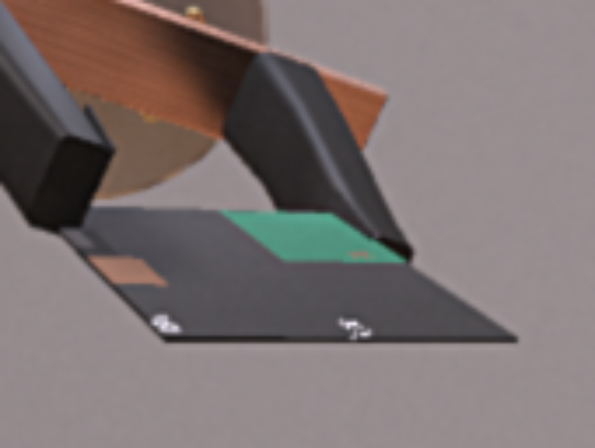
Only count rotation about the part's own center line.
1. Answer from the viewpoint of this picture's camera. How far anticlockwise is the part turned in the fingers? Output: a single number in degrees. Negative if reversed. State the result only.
16
